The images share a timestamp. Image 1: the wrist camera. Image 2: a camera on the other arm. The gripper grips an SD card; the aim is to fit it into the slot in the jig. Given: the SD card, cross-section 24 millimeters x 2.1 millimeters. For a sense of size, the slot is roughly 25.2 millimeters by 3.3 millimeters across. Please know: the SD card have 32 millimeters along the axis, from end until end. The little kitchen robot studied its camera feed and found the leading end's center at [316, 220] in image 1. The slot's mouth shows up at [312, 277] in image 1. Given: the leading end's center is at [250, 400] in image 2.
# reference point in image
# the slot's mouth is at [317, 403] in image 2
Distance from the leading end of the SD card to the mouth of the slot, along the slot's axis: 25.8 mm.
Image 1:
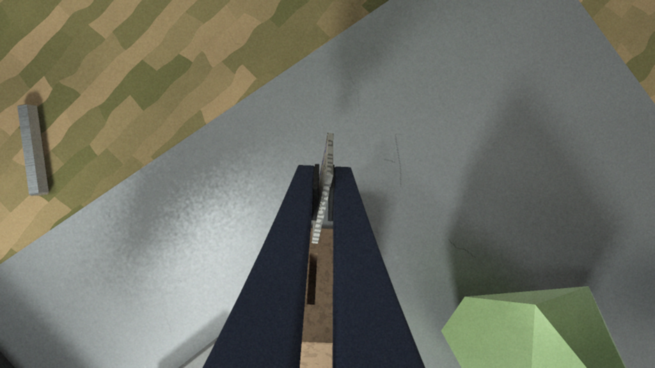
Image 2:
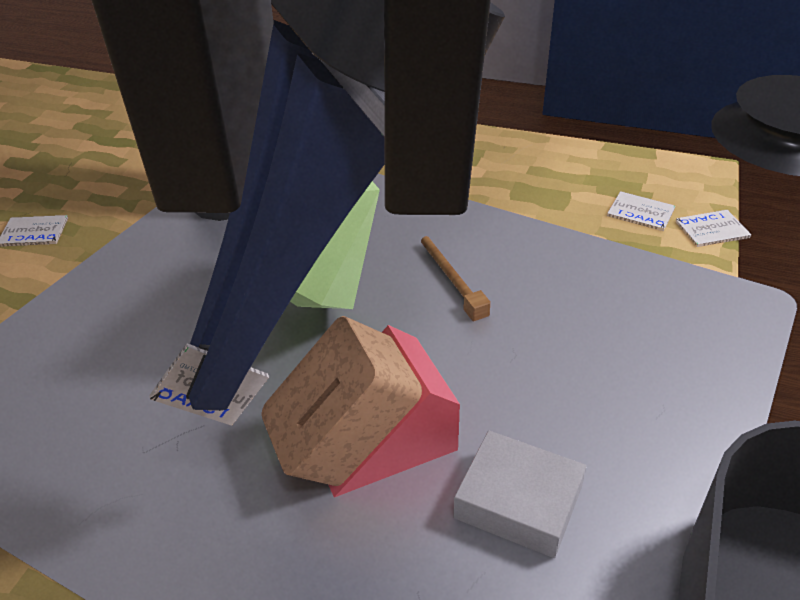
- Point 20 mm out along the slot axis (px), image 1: [312, 245]
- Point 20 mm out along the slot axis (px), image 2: [276, 390]
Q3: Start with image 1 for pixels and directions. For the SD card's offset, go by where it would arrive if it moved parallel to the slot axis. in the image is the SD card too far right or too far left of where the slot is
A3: too far right
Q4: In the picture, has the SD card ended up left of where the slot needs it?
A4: No
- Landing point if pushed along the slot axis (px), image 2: [304, 416]
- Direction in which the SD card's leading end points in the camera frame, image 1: [-0.16, 0.76, 0.63]
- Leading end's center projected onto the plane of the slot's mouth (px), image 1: [314, 262]
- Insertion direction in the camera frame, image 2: [0.65, 0.32, 0.69]
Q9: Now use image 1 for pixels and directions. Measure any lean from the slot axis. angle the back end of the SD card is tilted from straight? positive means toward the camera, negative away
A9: -3°
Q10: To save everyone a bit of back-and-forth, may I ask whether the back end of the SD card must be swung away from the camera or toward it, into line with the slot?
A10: Toward
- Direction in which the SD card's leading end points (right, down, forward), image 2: [0.73, 0.36, 0.58]
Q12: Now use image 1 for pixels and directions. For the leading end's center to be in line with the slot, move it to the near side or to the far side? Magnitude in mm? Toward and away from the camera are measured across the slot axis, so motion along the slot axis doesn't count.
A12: Near side, 7.8 mm
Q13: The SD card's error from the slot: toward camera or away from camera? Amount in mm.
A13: Away from camera, 7.8 mm.
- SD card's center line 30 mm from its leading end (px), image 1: [329, 157]
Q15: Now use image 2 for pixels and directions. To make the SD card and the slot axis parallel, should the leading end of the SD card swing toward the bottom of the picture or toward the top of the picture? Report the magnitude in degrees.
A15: Up, 2 degrees
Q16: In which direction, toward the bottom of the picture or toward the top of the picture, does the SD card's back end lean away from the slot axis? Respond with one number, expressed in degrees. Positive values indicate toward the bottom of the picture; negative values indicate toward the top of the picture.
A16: -2
